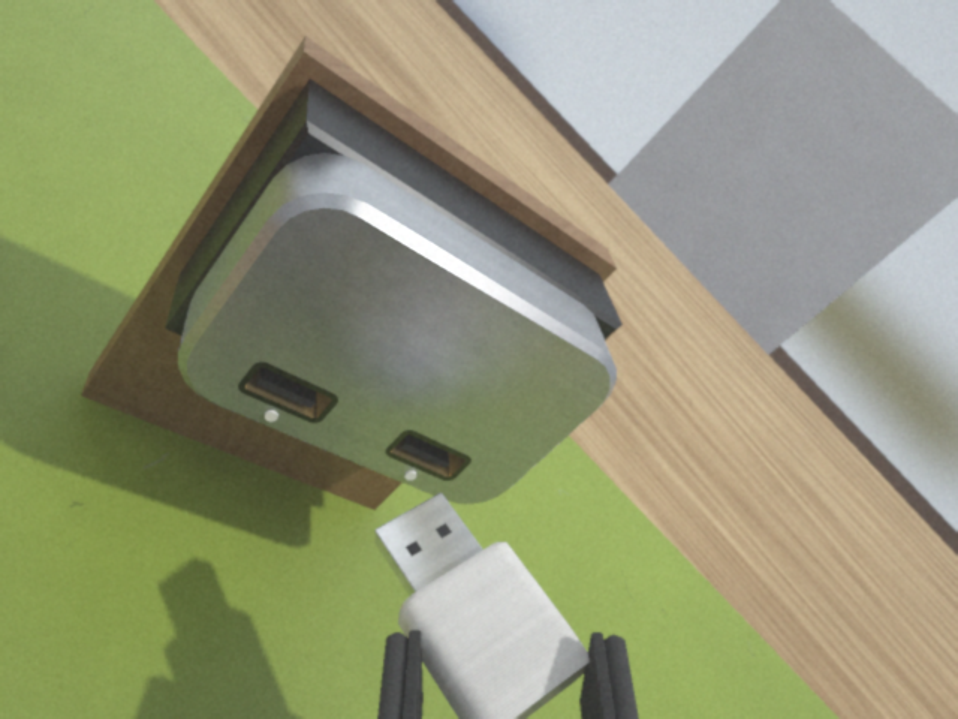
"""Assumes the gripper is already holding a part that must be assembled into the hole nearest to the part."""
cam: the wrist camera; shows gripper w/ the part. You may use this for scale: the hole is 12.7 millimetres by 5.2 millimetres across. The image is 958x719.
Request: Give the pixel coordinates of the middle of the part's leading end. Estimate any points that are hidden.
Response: (407, 516)
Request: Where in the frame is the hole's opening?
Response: (429, 456)
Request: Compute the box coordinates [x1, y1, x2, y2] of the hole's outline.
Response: [390, 433, 467, 477]
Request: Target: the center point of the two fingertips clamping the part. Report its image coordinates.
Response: (503, 665)
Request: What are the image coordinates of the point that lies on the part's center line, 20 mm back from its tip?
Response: (483, 625)
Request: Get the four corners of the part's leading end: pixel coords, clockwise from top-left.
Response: (373, 529), (441, 491), (439, 505), (373, 542)
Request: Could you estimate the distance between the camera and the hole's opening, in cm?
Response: 13.7 cm
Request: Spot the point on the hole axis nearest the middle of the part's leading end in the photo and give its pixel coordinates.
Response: (437, 528)
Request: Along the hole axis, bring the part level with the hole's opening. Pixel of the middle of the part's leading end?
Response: (401, 444)
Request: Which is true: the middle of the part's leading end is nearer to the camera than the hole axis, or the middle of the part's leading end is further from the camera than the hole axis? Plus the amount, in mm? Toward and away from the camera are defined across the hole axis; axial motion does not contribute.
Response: 3.6 mm nearer
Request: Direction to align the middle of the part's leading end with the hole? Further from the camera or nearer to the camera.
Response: further
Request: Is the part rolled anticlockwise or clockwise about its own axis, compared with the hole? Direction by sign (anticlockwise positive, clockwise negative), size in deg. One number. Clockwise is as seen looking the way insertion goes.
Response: 38
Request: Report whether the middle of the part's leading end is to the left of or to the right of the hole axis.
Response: left
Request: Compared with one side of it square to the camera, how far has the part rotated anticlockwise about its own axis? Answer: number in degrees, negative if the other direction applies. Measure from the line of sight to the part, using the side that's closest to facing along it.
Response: -17
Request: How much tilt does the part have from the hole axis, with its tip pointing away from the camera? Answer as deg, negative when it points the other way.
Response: -16
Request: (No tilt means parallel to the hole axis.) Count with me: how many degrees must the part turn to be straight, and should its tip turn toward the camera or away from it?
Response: 16 degrees, away from the camera.
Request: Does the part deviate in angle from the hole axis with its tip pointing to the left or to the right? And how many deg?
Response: 27° left
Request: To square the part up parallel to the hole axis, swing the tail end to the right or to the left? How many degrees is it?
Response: 27° left
